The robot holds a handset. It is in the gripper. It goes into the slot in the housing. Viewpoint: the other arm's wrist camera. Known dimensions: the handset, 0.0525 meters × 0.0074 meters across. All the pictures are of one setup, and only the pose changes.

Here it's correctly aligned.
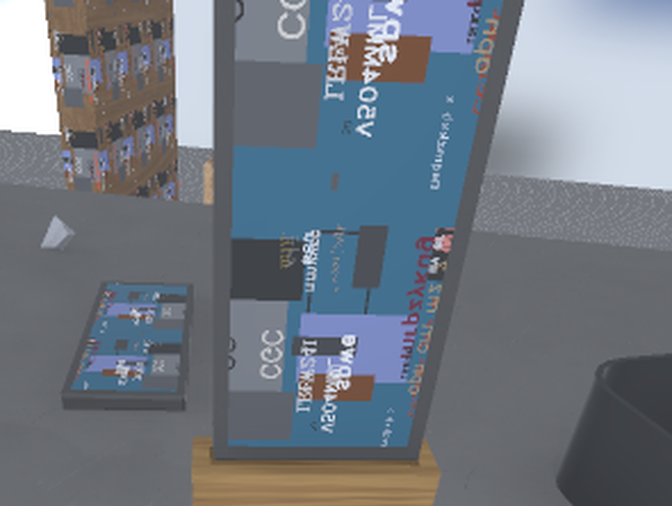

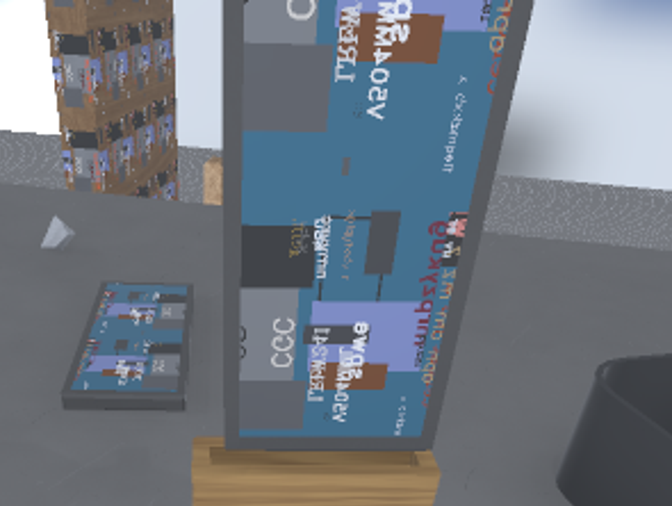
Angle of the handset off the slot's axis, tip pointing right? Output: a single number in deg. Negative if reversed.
1

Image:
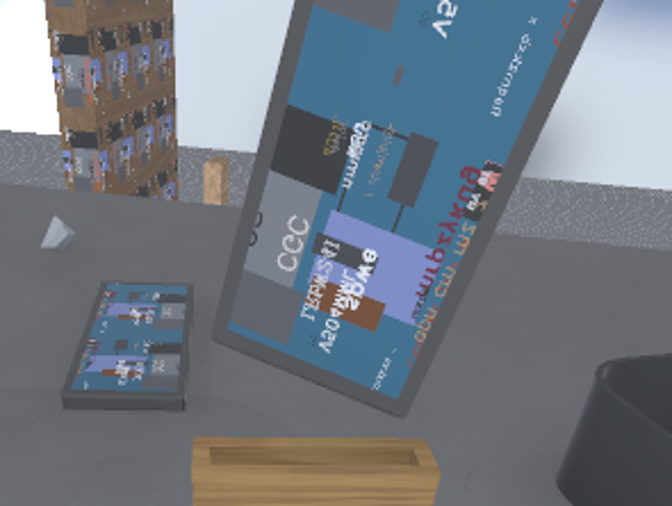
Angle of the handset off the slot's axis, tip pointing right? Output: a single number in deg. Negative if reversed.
-13

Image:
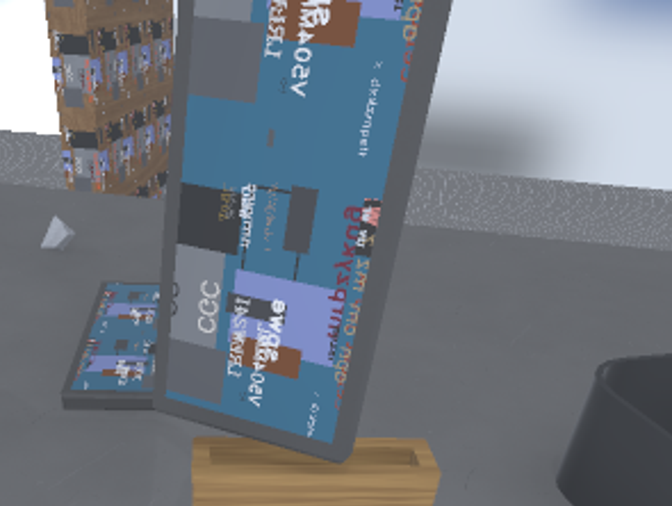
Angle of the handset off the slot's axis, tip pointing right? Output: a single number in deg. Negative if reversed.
-5

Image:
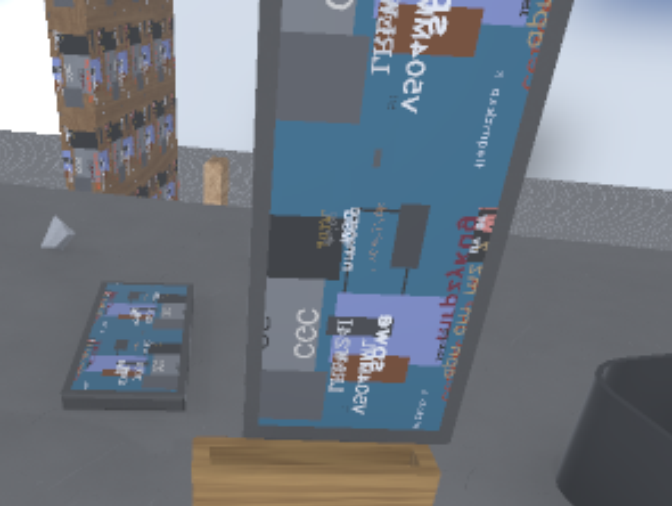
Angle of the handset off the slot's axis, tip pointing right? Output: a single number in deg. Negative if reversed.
0

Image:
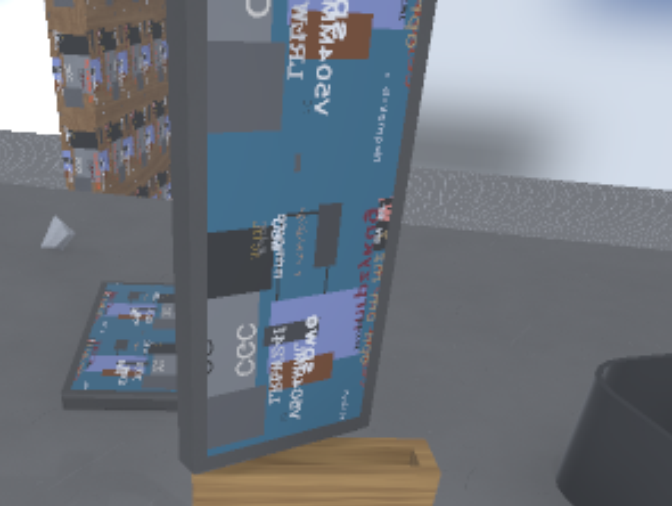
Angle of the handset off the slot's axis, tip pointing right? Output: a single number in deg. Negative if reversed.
0

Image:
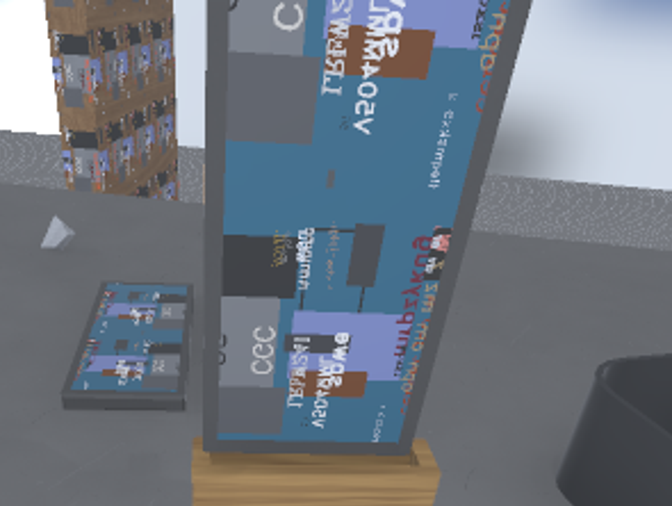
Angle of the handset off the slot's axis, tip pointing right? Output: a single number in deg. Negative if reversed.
-2

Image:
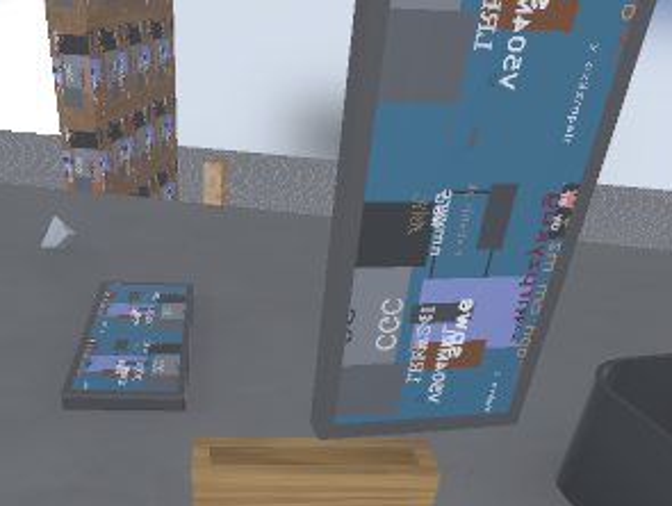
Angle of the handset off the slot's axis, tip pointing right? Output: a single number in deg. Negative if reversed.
0
